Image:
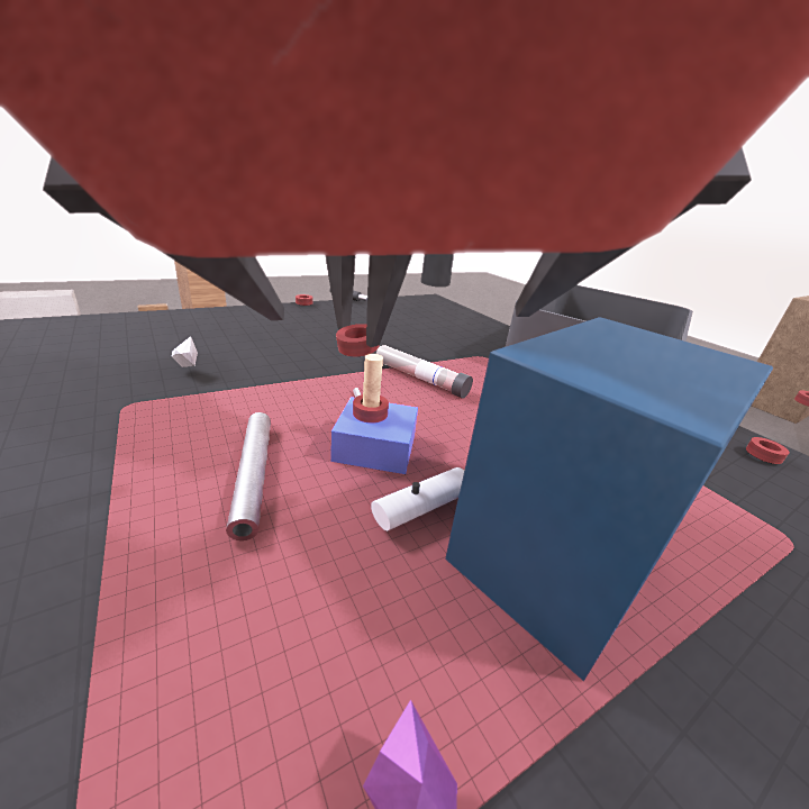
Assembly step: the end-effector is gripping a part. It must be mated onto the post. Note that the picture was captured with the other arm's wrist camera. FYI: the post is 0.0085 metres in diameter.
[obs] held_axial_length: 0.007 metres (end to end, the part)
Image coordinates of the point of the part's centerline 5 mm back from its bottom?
x=357, y=337
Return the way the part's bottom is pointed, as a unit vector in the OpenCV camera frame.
[0.05, 0.82, 0.57]
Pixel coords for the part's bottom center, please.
x=358, y=347
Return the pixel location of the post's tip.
x=374, y=357
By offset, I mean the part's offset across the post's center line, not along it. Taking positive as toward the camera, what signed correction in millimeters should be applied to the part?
-9.7 mm
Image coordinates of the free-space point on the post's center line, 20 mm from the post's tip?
x=376, y=316
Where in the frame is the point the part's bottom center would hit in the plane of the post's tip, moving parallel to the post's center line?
x=358, y=364
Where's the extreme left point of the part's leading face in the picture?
x=338, y=348
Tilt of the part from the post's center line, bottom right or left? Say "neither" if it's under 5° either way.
right
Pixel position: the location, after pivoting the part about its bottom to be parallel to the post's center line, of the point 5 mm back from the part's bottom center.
x=359, y=336
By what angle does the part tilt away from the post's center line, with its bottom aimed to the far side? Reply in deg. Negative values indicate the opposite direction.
6
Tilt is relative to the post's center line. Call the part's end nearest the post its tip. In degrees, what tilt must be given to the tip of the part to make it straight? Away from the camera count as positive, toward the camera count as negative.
-6°
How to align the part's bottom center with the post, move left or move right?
right
